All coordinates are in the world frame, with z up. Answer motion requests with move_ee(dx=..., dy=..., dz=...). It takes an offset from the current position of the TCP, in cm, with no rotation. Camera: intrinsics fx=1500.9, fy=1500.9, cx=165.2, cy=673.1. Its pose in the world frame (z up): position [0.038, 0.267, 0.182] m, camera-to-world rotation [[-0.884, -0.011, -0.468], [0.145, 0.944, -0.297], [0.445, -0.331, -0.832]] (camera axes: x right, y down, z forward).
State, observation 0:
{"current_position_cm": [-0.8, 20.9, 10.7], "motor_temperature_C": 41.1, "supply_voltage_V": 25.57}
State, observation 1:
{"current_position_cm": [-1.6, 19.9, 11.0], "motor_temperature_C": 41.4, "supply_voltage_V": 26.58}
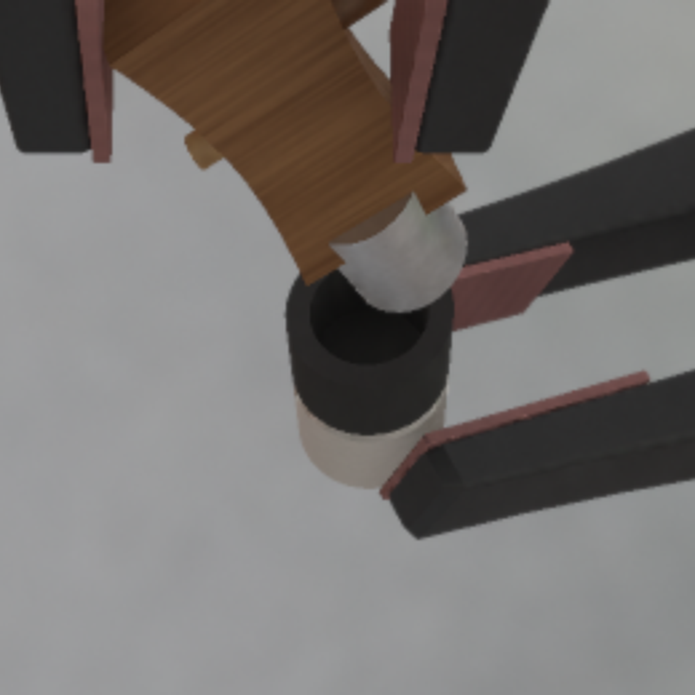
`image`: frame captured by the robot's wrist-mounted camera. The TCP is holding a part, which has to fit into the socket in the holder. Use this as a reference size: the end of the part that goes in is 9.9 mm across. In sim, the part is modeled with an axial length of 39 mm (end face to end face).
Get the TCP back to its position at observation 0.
move_ee(dx=0.8, dy=1.0, dz=-0.3)
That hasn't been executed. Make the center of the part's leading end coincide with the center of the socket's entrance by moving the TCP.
move_ee(dx=-0.2, dy=-0.1, dz=-0.9)
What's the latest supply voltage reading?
26.58 V
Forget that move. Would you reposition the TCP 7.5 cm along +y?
move_ee(dx=0.0, dy=7.5, dz=0.0)
